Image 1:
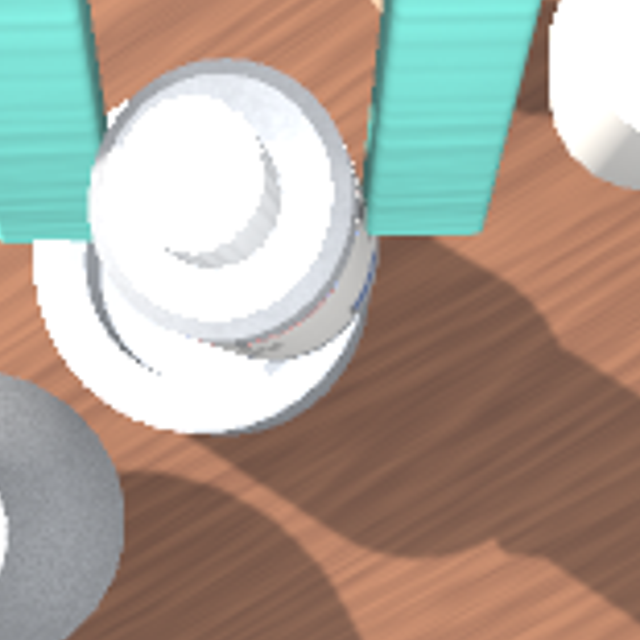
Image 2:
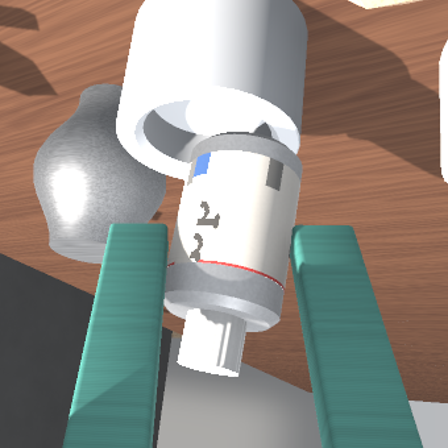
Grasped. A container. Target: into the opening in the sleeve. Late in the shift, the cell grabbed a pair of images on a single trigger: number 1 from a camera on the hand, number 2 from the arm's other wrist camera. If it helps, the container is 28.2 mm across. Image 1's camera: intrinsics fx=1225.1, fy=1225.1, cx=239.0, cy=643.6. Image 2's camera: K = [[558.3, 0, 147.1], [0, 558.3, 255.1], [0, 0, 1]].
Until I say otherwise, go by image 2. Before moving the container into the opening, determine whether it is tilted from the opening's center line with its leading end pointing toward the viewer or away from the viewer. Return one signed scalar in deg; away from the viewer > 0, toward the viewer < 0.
-1
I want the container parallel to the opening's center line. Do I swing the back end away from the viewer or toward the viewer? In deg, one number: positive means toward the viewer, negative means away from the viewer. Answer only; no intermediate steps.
1
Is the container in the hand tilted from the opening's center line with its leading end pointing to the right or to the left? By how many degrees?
4° right
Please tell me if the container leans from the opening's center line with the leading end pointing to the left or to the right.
right
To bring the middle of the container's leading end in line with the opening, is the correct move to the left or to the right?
left
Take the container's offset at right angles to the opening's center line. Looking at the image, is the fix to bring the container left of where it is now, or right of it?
The fix is to bring it left.
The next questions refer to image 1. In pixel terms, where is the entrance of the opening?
(199, 261)
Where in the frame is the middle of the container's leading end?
(275, 256)
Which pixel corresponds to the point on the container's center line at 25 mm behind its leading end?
(244, 226)
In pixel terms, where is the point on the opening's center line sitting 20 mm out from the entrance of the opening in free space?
(176, 236)
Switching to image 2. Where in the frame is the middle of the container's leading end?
(247, 157)
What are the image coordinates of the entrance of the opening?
(205, 142)
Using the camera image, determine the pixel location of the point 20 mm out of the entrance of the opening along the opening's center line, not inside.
(196, 212)
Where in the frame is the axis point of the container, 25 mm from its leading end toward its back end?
(230, 247)
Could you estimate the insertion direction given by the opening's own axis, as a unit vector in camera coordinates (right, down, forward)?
[0.15, -0.94, 0.31]
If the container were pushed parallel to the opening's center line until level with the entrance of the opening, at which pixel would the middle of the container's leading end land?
(248, 146)
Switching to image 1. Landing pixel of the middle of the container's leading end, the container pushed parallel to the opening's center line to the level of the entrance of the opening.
(277, 260)
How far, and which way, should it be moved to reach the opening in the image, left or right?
11 mm left
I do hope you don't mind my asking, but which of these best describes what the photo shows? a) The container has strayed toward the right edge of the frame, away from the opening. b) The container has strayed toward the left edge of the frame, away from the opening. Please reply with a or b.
a
